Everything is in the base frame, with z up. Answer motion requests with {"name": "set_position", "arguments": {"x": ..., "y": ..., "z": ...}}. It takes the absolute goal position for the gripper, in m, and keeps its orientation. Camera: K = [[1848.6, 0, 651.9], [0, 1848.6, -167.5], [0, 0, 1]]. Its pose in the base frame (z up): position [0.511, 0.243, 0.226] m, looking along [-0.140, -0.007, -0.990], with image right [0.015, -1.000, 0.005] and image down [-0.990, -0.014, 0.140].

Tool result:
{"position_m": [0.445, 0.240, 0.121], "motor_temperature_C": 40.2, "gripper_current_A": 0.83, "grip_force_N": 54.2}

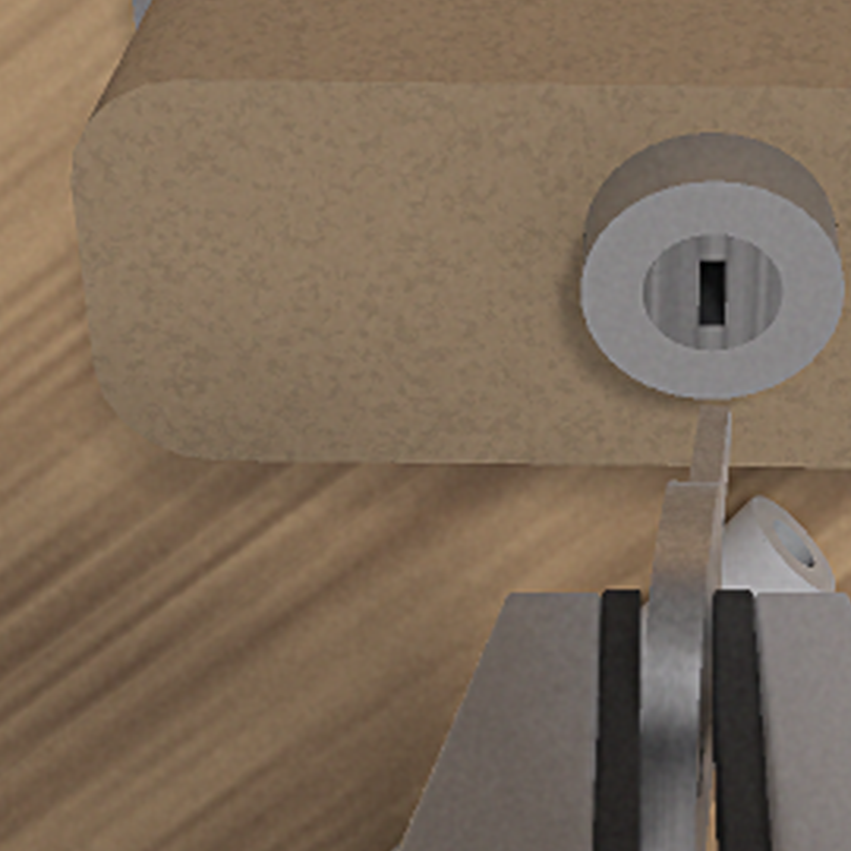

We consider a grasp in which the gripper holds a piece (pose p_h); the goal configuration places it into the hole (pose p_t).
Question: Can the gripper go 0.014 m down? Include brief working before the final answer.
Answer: Now at [0.445, 0.240, 0.121]
Move by [0.000, 0.000, -0.014]
x: 0.445 + 0.000 = 0.445
y: 0.240 + 0.000 = 0.240
z: 0.121 - 0.014 = 0.107
So: {"name": "set_position", "arguments": {"x": 0.445, "y": 0.240, "z": 0.107}}
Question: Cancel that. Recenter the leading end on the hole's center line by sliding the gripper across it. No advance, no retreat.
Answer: {"name": "set_position", "arguments": {"x": 0.434, "y": 0.239, "z": 0.118}}
